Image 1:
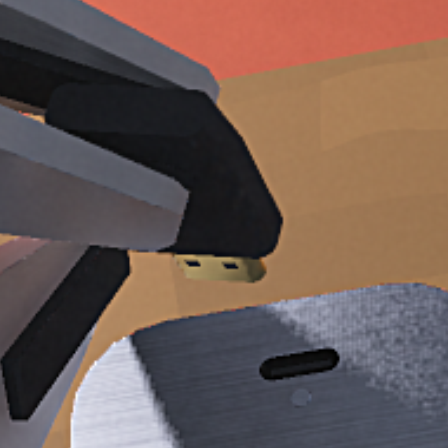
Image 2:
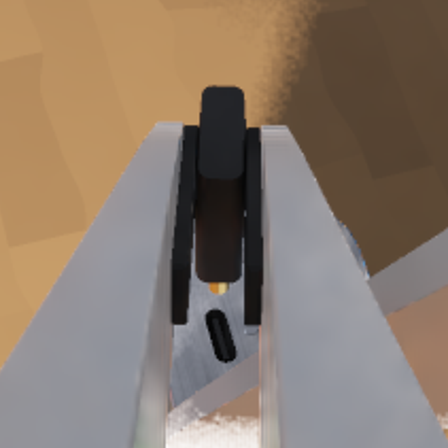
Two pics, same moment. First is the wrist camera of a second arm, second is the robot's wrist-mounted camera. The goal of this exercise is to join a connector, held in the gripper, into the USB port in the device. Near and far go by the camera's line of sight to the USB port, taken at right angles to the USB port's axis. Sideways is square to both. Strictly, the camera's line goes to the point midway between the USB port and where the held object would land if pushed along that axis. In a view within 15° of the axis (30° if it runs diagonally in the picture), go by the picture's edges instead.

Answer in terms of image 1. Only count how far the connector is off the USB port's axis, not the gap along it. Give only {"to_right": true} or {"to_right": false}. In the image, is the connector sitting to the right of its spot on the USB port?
{"to_right": false}
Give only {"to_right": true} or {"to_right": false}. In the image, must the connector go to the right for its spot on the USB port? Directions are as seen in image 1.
{"to_right": true}
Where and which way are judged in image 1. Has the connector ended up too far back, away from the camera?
Yes
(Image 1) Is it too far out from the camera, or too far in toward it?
Too far out from the camera, 1.6 mm.
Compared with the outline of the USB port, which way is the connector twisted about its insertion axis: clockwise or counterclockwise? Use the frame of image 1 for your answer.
It's twisted clockwise.
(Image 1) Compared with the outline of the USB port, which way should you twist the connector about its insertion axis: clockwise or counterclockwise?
Twist it counterclockwise.
